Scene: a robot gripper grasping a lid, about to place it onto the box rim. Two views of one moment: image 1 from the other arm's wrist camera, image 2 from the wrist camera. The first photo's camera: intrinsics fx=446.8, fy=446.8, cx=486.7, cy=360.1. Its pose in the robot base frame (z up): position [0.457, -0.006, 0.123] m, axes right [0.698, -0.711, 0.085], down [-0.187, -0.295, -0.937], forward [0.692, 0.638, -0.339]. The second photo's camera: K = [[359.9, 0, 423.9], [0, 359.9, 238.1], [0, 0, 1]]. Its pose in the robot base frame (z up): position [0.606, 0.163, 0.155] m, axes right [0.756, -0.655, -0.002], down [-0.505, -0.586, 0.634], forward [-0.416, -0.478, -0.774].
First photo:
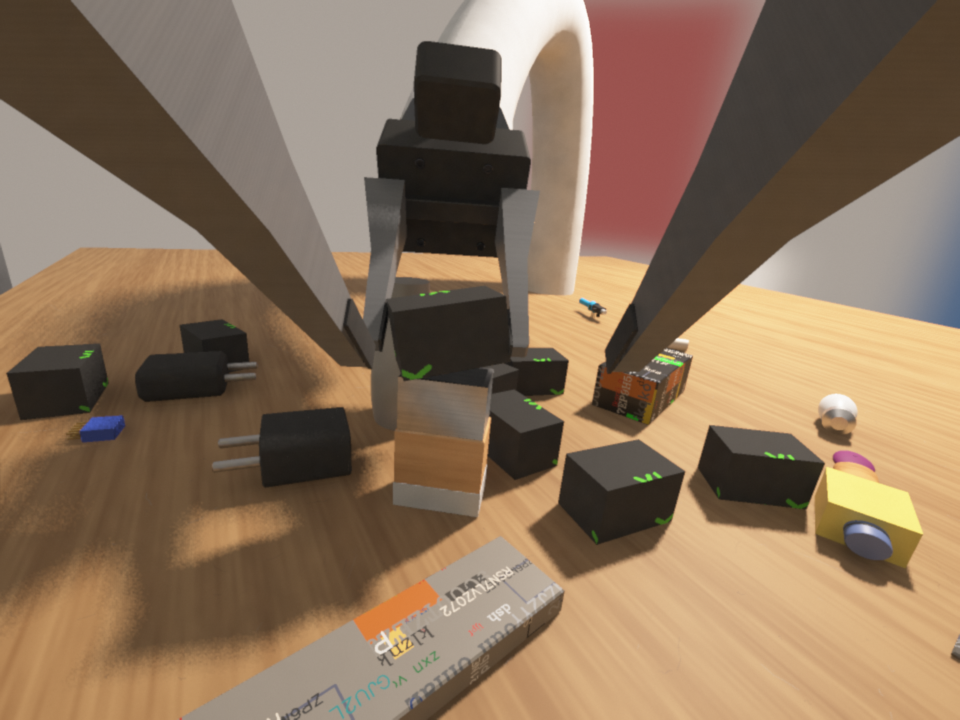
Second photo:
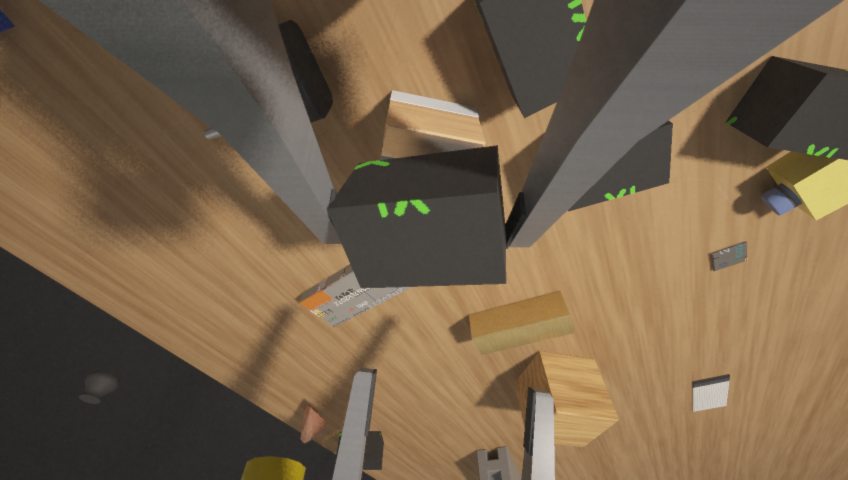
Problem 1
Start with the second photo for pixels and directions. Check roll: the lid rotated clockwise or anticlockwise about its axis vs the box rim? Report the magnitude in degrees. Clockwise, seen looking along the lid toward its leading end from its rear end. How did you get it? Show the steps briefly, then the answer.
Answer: Across its leading end, its midline runs from (372, 201) to (502, 188)
Matched to the box rim, that would run from (369, 178) to (498, 212)
So it's rolled about 23° anticlockwise
So: anticlockwise, 23 degrees
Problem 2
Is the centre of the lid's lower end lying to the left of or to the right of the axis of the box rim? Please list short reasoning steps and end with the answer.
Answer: Leading end at (433, 195), box rim at (430, 194)
Gap along the axis ≈ 4.1 mm
Pushed straight on, it lands at (433, 188)
Its miss has a component of 3.2 px to the right
Scale that way ≈ 3.18 px/mm
Offset = 3.2 / 3.18 = 1.0 mm
So: right
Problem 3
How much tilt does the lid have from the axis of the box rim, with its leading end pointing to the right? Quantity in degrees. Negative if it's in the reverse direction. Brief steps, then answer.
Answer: Leading end at (433, 195)
20 mm back along its center line: (422, 234)
If it were straight, that would be at (435, 236)
The difference has a component of 12.6 px to the left
At about 3.84 px/mm, that's 12.6 / 3.84 = 3.3 mm
Its rear end leans asin(3.3 / 20) = 9° that way, so its leading end points to the right
So: 9
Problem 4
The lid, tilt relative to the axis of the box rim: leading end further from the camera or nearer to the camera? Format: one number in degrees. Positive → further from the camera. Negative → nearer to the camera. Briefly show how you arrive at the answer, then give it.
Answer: Leading end at (433, 195)
20 mm back along its center line: (422, 234)
If it were straight, that would be at (435, 236)
The difference has a component of 1.9 px nearer to the camera
At about 2.99 px/mm, that's 1.9 / 2.99 = 0.6 mm
Its rear end leans asin(0.6 / 20) = 2° that way, so its leading end points further from the camera
So: 2
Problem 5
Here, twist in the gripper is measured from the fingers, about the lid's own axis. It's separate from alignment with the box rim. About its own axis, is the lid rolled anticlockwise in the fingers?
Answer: yes
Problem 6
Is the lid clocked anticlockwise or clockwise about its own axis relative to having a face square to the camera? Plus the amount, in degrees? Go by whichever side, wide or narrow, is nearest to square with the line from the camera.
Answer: anticlockwise, 25 degrees
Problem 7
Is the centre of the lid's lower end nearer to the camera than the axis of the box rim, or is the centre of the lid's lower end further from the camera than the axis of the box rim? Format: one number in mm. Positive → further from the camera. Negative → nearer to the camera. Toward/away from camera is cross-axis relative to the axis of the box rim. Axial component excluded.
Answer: -2.2
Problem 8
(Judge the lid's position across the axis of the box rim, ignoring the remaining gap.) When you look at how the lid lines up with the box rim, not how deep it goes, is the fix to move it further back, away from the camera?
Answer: Yes
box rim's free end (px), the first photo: (448, 372)
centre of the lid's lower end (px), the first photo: (450, 361)
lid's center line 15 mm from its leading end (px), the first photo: (446, 324)
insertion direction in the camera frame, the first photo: [-0.08, 0.94, 0.34]
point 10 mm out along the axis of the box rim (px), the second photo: (431, 212)
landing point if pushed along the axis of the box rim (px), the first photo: (450, 370)
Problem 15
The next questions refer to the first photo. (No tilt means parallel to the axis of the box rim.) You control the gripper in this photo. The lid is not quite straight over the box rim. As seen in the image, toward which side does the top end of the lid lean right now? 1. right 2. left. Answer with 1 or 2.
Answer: 2
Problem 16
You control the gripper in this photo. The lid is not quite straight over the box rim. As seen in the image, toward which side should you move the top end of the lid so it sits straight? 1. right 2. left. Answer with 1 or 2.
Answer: 1
